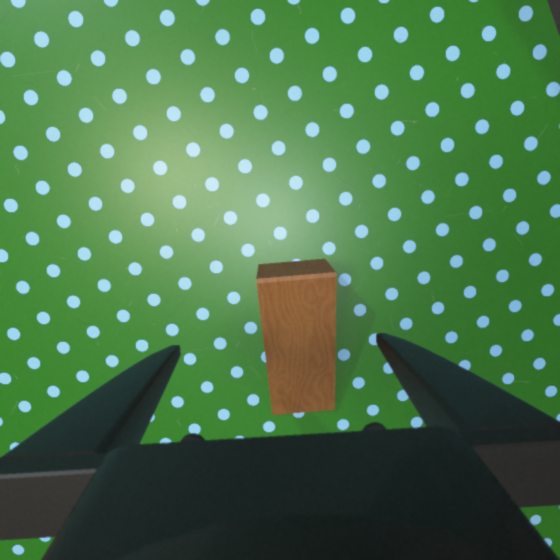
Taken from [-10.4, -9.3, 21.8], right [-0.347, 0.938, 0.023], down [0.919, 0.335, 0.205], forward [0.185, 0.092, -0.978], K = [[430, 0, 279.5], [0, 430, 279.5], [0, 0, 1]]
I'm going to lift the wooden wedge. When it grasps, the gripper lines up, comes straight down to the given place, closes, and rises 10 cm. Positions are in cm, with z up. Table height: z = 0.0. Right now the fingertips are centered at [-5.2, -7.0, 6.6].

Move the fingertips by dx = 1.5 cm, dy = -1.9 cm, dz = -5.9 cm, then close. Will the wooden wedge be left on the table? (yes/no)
yes
